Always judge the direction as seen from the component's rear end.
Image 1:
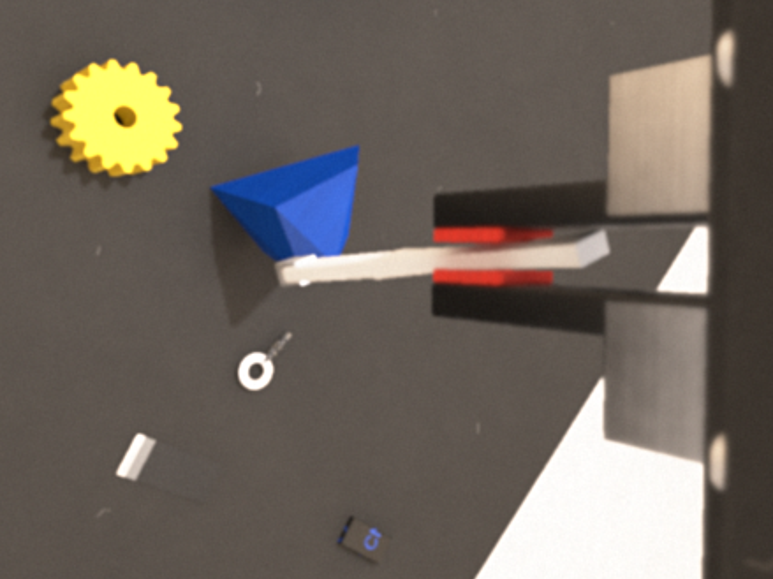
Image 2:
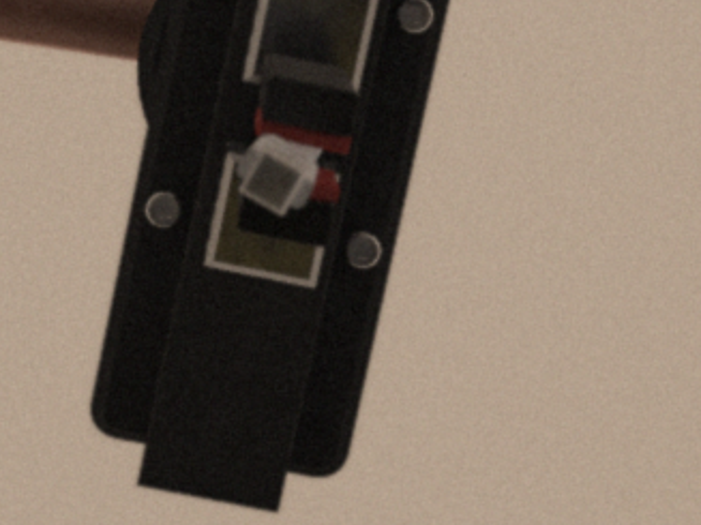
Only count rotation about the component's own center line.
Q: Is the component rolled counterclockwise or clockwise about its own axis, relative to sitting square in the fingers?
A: counterclockwise
